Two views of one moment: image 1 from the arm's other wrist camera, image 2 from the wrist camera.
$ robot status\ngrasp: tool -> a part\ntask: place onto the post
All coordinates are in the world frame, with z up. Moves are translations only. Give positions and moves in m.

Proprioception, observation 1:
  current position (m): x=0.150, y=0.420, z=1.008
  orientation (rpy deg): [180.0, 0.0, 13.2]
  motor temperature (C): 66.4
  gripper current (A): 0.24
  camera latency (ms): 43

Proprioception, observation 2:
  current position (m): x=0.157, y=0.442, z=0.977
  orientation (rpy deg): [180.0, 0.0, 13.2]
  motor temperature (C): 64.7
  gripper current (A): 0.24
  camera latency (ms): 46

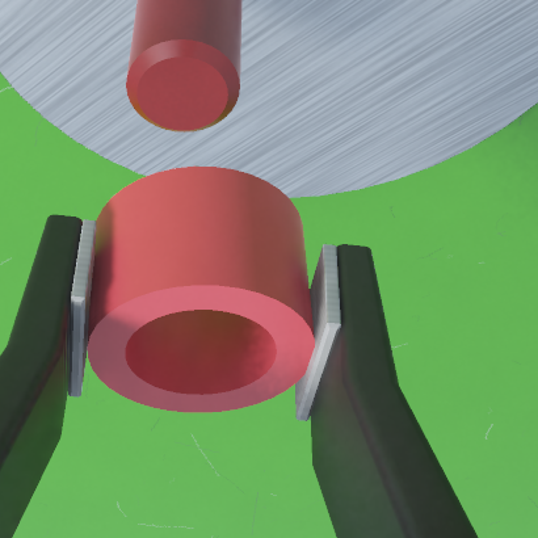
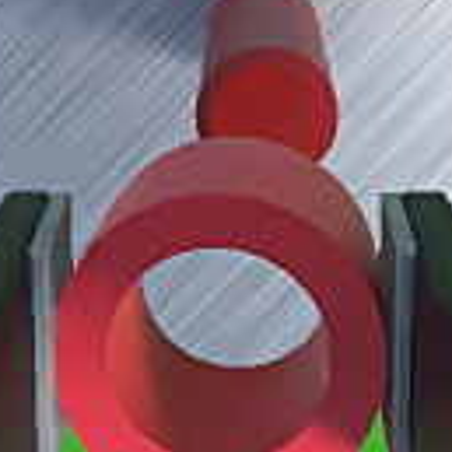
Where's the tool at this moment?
x=0.157, y=0.442, z=0.977
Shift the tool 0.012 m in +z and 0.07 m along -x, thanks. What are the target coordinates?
x=0.087, y=0.442, z=0.989
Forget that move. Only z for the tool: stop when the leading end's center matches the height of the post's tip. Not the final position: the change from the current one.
x=0.000, y=0.000, z=-0.038
